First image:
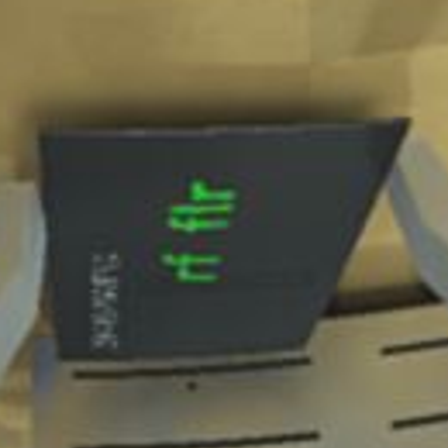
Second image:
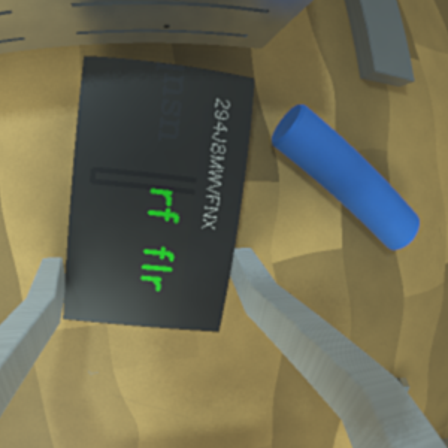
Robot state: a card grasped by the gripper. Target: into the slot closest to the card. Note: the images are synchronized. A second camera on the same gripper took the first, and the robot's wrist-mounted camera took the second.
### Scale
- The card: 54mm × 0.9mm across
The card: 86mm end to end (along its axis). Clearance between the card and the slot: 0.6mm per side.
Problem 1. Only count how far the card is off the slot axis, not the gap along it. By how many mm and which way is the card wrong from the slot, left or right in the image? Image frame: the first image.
1.2 mm left
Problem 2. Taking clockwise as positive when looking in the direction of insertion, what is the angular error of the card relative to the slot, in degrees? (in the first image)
-2°
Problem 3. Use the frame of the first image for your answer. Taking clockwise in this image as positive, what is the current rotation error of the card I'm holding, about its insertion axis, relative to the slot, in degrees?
-2°
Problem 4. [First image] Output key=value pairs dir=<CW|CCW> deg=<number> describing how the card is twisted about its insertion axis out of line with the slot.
dir=CCW deg=2
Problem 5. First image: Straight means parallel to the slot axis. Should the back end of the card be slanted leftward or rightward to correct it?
It should be slanted leftward.
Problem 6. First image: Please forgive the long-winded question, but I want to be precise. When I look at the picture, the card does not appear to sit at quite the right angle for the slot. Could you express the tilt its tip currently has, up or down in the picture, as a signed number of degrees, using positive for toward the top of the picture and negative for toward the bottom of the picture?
-7°
